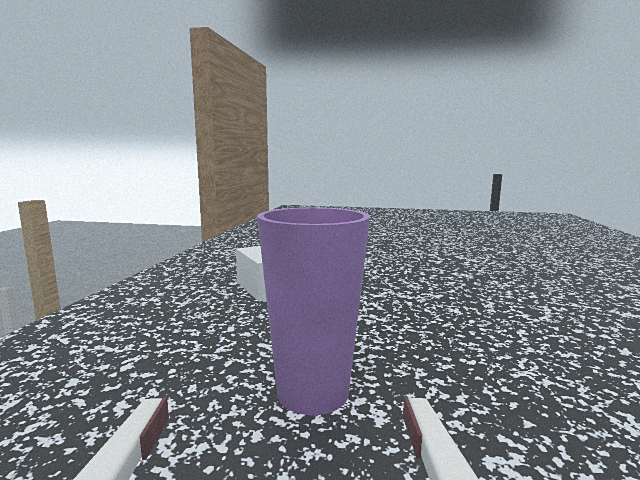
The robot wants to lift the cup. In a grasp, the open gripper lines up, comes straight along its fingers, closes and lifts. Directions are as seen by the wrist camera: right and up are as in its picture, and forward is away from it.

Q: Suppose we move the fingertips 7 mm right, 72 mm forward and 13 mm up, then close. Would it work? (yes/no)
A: no

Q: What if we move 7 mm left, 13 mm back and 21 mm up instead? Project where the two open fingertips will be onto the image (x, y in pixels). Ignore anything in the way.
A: (132, 360) and (390, 360)

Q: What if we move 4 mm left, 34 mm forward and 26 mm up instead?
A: (189, 318) and (379, 318)

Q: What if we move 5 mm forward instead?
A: (173, 401) and (400, 400)
